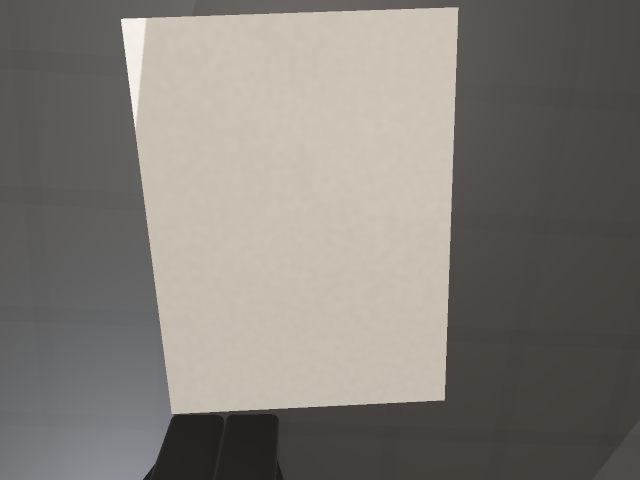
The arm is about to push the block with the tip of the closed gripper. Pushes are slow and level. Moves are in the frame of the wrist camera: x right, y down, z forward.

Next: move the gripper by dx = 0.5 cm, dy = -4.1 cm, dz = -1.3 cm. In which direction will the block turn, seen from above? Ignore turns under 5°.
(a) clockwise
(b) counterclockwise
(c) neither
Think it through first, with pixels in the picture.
The push goes from (227, 473) to (251, 174).
In the picture, it goes mostly up.
The center of mass is at (300, 195). Projected to the push's height, it's at (300, 180).
The push's line passes left of the center of mass.
Pushing up, left of the center of mass, turns it clockwise.
Answer: a

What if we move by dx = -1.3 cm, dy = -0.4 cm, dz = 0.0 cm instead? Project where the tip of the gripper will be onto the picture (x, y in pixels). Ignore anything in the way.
(139, 448)
